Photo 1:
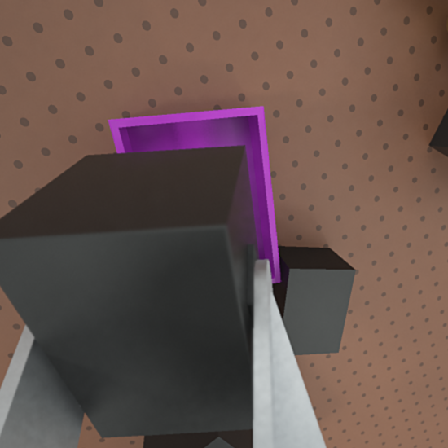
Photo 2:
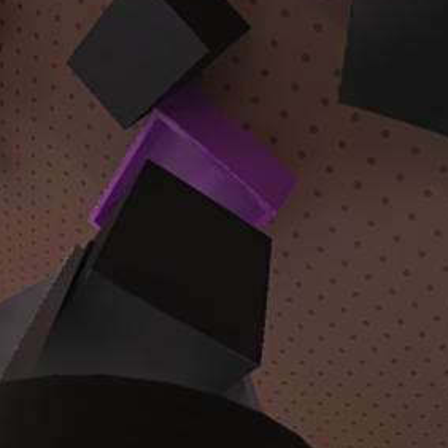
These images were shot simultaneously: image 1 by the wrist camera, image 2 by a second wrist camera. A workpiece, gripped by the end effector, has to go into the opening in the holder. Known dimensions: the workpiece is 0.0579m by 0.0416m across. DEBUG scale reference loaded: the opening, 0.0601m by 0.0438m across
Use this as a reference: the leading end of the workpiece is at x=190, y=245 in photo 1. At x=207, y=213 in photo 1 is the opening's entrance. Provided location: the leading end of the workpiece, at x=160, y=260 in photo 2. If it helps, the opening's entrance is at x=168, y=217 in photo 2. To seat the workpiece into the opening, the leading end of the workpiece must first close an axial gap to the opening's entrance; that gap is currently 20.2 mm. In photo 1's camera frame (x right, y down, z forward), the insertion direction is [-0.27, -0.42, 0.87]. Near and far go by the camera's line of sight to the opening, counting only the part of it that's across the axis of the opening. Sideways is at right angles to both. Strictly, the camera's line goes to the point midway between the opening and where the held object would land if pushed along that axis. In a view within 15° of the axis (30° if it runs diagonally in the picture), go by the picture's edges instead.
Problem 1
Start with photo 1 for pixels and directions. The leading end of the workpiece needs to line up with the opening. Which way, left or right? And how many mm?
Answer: right, 7 mm

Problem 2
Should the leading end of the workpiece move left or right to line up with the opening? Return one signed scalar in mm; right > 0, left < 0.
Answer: +7

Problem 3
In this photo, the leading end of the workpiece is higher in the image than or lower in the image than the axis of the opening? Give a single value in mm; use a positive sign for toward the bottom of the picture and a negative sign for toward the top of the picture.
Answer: +5

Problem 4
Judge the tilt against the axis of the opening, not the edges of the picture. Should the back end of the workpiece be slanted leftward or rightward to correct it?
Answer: It should be slanted rightward.

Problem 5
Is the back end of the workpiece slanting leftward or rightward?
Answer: It slants leftward.

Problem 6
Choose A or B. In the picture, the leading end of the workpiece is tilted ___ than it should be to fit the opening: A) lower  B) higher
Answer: B

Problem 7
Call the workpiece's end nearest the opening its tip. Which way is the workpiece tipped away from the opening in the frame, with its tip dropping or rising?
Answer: rising

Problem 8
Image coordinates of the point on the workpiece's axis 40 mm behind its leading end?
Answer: x=156, y=336

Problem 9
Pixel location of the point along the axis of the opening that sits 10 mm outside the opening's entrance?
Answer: x=210, y=220

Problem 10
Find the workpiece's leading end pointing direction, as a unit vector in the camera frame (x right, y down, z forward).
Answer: [-0.03, -0.60, 0.80]

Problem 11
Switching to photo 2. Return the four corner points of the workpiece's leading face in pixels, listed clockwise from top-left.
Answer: x=147, y=157, x=272, y=237, x=169, y=336, x=68, y=278

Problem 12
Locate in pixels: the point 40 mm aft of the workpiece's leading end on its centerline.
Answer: x=125, y=361

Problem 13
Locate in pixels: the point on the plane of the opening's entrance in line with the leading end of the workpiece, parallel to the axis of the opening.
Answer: x=190, y=225

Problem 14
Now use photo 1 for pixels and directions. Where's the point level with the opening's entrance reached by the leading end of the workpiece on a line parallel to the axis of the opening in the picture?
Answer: x=188, y=228
